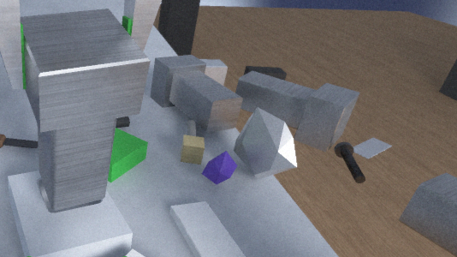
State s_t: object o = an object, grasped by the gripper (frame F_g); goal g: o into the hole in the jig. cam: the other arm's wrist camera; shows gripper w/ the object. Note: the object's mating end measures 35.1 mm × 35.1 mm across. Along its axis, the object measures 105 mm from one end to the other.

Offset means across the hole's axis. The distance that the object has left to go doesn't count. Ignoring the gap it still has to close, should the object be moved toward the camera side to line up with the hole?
No

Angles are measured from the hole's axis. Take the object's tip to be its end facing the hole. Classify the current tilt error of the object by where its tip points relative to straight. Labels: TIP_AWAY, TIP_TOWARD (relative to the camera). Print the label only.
TIP_AWAY

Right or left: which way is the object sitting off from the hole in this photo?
right

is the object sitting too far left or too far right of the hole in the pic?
too far right
